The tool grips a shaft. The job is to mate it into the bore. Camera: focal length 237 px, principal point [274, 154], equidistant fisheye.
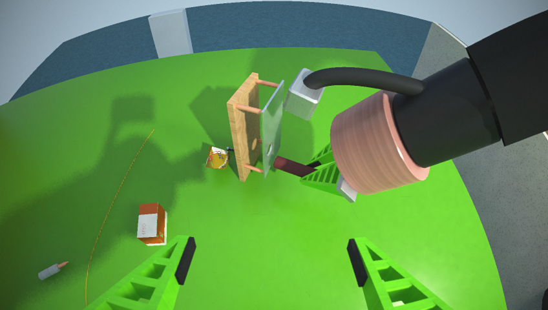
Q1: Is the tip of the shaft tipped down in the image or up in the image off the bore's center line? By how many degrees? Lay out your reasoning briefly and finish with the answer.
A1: Tip at [275, 161]
30 mm back along its center line: [299, 169]
If it were straight, that would be at [299, 169]
The difference has a component of 0.8 px down in the image
At about 0.86 px/mm, that's 0.8 / 0.86 = 0.9 mm
Its back end leans asin(0.9 / 30) = 2° that way, so its tip points up in the image
=> 2 degrees up
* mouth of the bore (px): [270, 148]
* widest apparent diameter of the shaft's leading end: 11 px
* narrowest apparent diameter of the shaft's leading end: 2 px
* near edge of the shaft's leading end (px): [274, 161]
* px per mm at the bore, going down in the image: 0.9
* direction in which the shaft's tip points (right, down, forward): [-0.92, -0.32, 0.23]
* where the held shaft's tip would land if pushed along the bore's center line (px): [268, 159]
